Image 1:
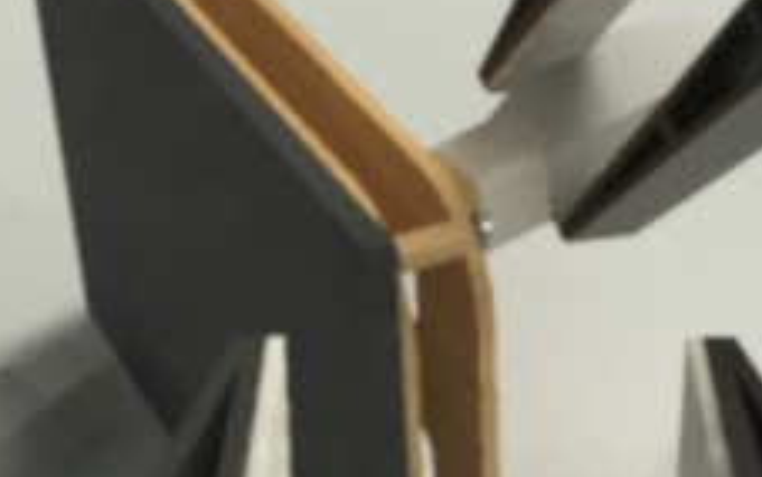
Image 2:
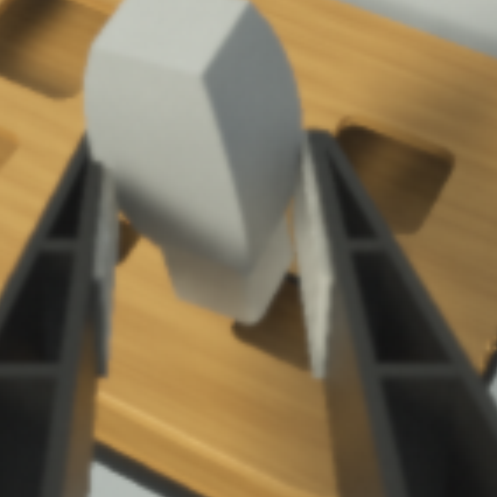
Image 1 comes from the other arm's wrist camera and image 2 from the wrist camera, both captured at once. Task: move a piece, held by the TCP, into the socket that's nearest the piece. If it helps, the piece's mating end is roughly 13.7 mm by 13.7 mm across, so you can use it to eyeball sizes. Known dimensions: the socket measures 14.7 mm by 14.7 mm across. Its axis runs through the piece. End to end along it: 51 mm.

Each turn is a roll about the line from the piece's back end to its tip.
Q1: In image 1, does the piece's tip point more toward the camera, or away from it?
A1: toward
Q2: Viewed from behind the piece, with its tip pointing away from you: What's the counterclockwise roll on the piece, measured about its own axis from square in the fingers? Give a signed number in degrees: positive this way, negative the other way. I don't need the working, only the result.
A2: -28
